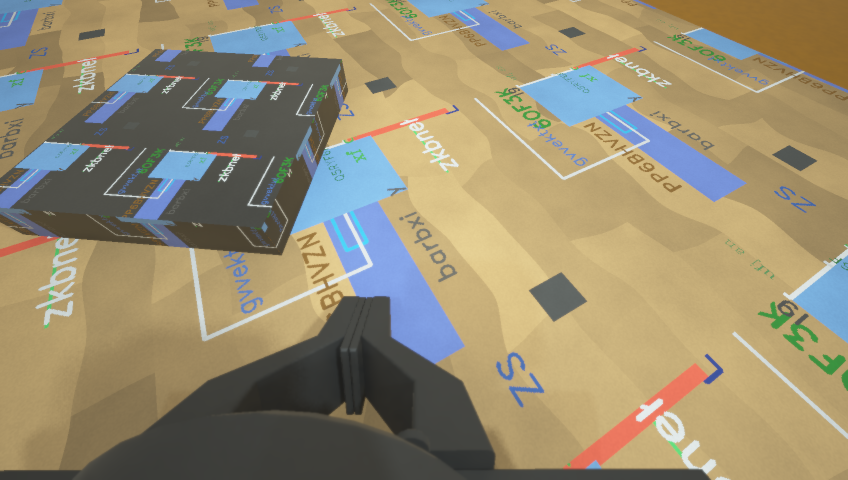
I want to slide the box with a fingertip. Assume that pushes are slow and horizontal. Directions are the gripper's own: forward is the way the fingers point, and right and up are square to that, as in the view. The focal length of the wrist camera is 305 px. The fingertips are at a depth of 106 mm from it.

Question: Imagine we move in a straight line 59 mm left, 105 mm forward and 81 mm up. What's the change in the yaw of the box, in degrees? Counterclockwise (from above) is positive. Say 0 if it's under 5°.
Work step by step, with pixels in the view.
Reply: The push goes from [368, 324] to [290, 102].
In the view, it goes mostly up.
The center of mass is at [207, 133].
The push's line passes right of the center of mass.
Pushing up, right of the center of mass, turns it counterclockwise.
Answer: 15
